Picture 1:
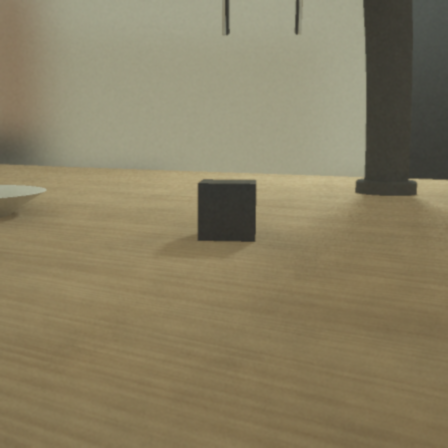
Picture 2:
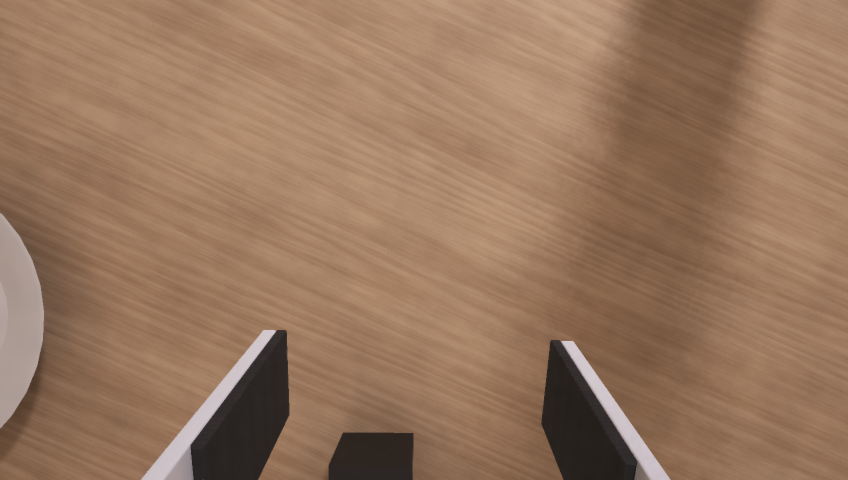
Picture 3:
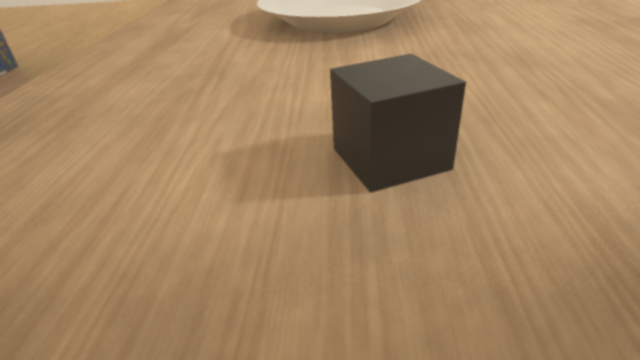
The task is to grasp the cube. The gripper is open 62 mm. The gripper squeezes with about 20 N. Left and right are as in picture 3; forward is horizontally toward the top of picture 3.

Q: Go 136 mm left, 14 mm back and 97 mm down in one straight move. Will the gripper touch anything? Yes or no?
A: No
